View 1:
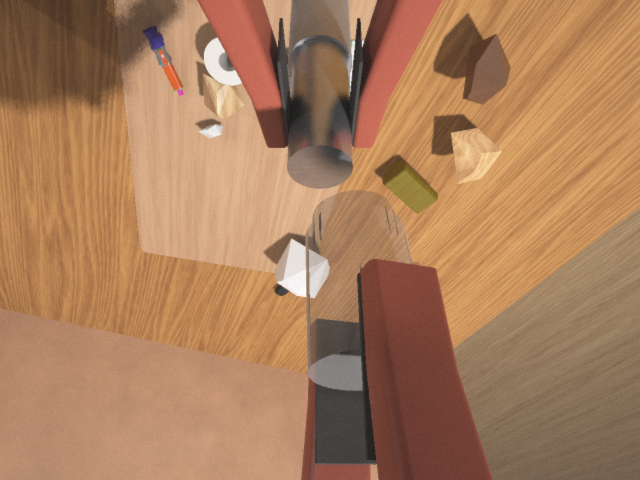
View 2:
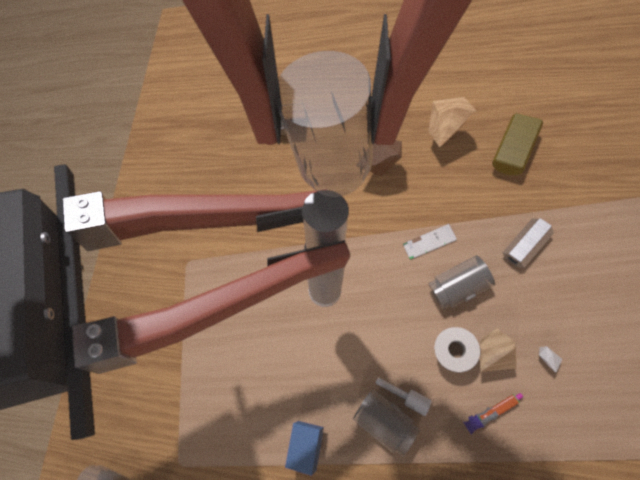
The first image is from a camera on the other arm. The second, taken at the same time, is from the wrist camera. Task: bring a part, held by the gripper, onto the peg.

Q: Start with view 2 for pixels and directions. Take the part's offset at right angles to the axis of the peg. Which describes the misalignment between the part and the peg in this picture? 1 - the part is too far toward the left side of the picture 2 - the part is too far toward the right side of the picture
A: 2
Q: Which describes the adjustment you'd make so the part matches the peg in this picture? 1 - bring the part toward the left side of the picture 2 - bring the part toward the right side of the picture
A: 1
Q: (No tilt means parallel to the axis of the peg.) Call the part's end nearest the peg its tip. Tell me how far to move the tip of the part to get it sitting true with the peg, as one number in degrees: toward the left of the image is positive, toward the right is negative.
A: 7°
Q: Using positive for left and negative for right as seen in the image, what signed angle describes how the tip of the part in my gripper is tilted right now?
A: -7°
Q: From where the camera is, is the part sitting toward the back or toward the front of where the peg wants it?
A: back
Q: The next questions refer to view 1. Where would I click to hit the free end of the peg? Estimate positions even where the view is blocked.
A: (319, 168)
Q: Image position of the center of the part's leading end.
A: (353, 218)
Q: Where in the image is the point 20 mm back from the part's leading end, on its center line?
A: (358, 268)
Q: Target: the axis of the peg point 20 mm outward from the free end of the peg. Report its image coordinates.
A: (319, 218)
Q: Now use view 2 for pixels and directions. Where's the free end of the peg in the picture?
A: (325, 210)
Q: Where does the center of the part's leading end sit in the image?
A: (336, 170)
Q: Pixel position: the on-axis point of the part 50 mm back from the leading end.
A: (322, 90)
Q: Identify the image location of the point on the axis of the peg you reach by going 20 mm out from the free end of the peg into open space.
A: (325, 189)
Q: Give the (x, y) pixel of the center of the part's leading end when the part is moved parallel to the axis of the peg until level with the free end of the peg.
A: (335, 186)
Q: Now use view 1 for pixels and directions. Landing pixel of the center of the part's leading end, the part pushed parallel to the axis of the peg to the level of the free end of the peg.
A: (351, 184)
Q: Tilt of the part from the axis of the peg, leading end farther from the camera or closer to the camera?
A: farther
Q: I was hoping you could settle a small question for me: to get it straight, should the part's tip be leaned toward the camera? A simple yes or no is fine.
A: Yes
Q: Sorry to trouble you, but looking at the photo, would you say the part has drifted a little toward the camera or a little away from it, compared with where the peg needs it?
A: away
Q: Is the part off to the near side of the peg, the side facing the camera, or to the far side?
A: far
